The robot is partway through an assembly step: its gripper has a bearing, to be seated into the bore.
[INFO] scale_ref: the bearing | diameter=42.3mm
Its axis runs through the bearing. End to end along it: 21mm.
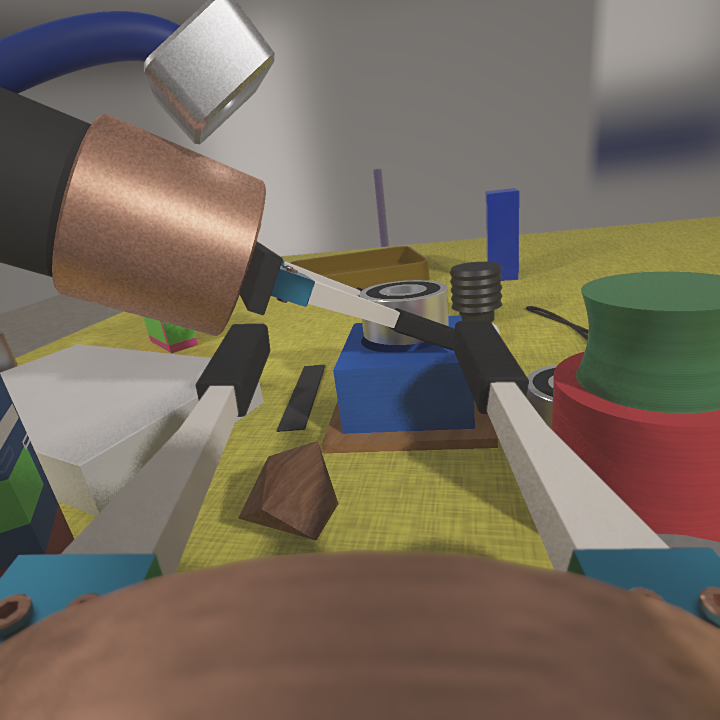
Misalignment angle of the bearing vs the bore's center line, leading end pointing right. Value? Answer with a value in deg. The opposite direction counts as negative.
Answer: -1

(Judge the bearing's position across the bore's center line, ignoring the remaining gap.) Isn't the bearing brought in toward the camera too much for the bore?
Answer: Yes

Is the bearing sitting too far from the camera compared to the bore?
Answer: No

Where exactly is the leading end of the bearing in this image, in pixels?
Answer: (405,330)

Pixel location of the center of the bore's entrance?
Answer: (402,337)

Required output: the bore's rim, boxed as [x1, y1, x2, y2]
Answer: [361, 324, 443, 352]

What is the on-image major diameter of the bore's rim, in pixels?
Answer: 83

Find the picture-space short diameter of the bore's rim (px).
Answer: 28

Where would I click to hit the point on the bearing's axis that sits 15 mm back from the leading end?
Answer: (403,301)

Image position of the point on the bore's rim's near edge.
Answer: (403,352)

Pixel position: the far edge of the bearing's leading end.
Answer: (404,318)

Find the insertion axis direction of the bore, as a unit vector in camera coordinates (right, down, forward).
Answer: [0.12, 0.92, 0.37]

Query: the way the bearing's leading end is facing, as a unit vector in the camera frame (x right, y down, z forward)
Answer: [0.10, 0.93, 0.36]

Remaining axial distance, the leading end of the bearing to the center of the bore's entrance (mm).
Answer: 5 mm

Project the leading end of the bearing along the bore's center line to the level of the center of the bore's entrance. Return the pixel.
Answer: (406,340)

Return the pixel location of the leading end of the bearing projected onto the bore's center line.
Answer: (401,327)

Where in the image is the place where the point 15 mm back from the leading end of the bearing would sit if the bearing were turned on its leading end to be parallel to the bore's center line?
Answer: (403,301)
